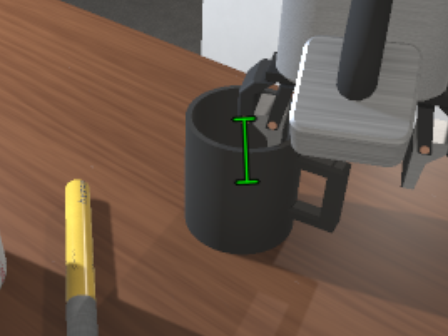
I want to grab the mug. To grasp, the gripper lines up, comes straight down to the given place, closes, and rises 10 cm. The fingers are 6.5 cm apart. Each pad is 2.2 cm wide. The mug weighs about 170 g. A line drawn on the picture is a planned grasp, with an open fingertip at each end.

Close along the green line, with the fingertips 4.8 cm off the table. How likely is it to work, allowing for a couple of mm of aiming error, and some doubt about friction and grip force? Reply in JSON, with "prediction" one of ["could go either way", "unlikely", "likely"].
{"prediction": "unlikely"}
